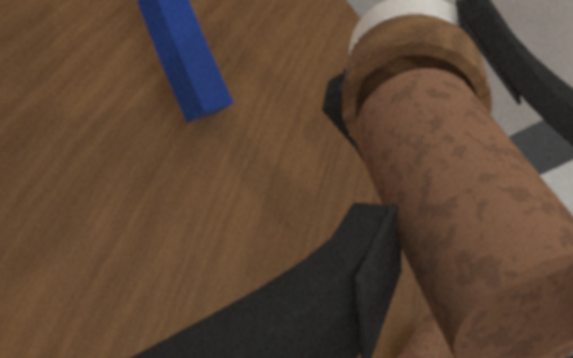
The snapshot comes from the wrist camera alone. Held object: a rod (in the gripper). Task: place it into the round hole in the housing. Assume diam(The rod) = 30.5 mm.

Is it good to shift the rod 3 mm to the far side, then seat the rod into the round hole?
No. Swing the rod's rear end 16 degrees left, pivoting on its tip. Then make that move, and guide it straight in.
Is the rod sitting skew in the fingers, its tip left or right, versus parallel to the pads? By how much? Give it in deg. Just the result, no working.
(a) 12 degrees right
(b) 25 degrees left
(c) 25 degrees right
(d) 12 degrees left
b
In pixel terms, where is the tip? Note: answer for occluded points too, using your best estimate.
[417, 125]
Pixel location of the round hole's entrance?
[417, 109]
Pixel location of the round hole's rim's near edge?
[414, 54]
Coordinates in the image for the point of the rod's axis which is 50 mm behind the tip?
[506, 269]
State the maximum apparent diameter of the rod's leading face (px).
127 px
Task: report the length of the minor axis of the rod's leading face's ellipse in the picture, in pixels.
102 px
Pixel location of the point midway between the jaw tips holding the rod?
[500, 241]
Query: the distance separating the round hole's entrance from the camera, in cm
16.0 cm
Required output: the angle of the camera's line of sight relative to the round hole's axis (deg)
33 degrees
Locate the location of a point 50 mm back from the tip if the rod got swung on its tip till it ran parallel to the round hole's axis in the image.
[428, 284]
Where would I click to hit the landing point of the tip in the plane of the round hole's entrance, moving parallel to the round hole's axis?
[416, 100]
